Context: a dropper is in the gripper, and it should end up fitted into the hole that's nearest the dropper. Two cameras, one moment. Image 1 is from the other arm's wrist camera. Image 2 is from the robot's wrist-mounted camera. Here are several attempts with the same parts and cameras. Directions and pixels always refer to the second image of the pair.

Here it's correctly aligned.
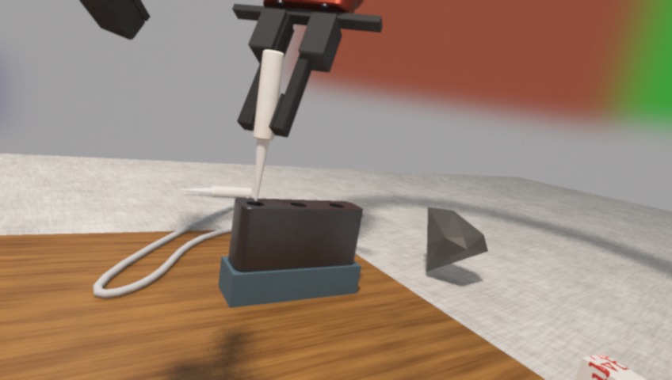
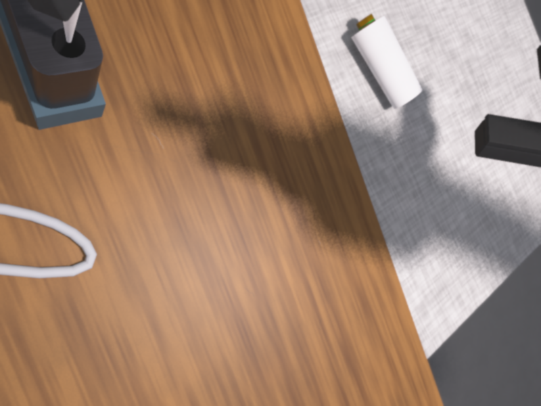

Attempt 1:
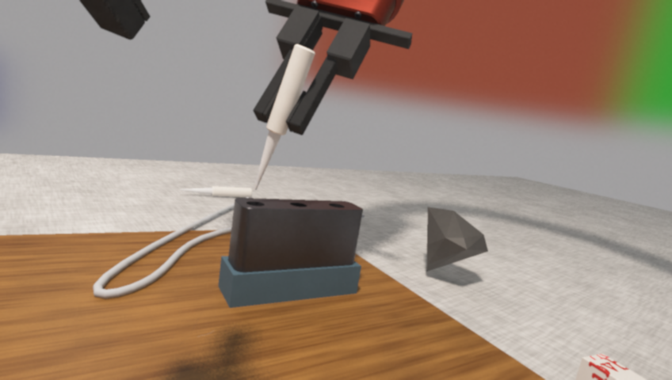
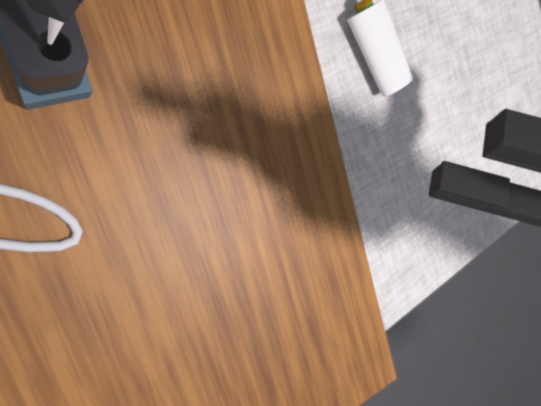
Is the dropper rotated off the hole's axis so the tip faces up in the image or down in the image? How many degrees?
11.4° down

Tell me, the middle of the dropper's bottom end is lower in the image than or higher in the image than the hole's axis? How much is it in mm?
1.3 mm lower

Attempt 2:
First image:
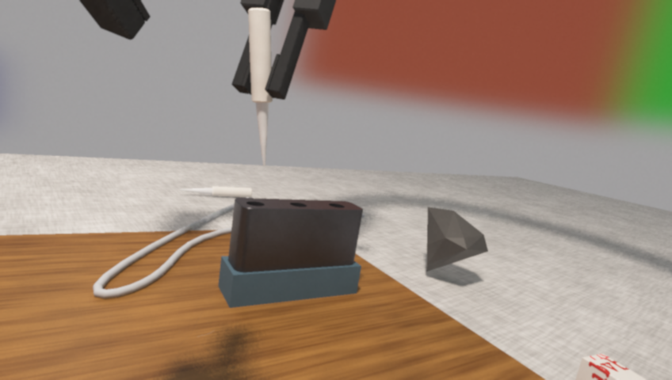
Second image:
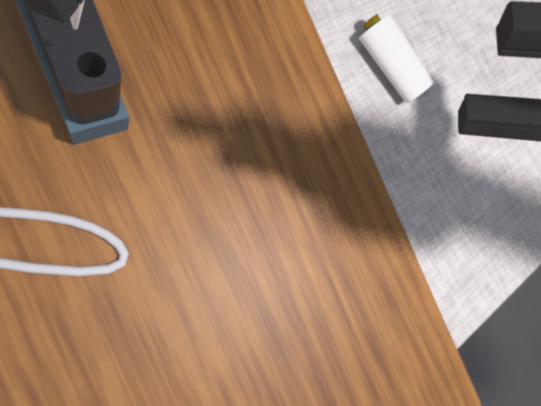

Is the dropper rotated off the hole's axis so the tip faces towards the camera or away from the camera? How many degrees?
8.9° away

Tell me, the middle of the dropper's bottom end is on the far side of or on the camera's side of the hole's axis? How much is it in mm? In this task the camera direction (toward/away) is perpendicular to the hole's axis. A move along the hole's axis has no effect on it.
3.2 mm to the far side

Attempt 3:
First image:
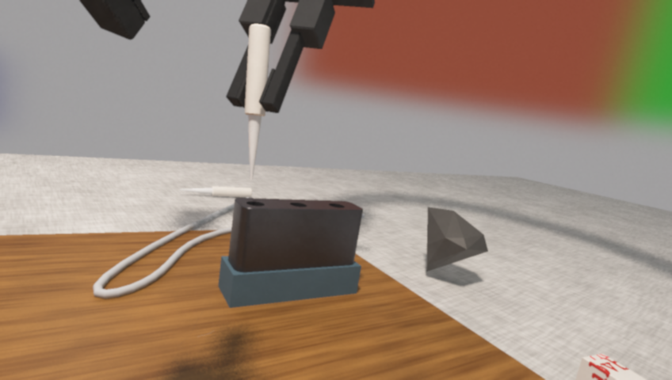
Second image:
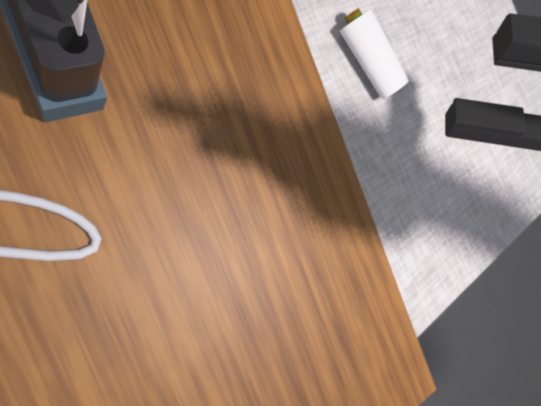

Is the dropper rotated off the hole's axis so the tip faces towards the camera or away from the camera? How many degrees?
3.6° away

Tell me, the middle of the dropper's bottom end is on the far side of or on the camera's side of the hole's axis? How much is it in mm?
4.6 mm to the camera's side

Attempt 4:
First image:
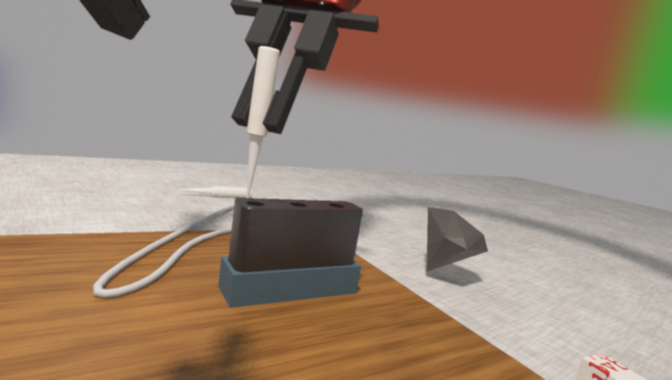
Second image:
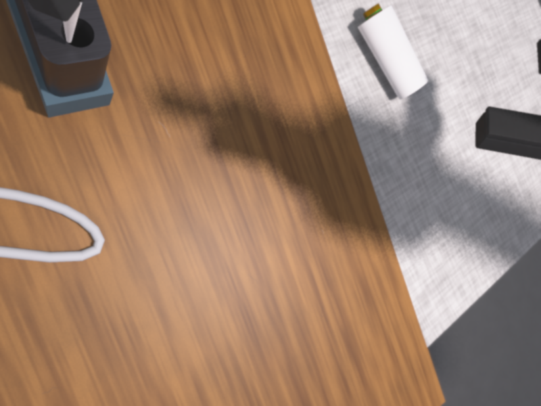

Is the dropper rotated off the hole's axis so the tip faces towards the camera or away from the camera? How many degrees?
1.6° towards

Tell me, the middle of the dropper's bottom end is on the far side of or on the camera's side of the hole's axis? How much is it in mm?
5.7 mm to the camera's side

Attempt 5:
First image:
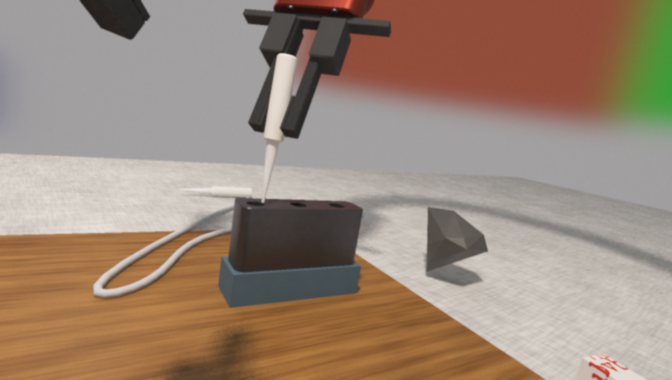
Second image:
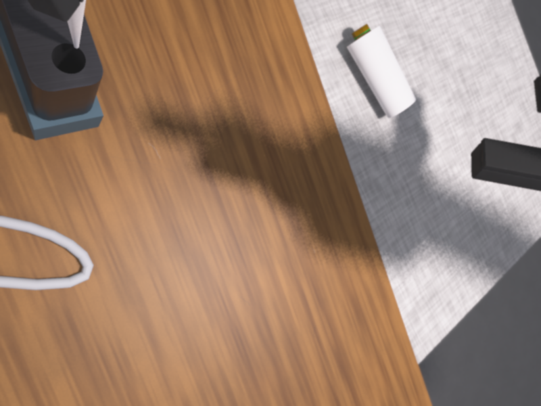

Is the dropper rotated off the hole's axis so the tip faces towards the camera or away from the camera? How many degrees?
2.1° towards

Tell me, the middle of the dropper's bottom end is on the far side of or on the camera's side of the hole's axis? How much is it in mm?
5.0 mm to the far side
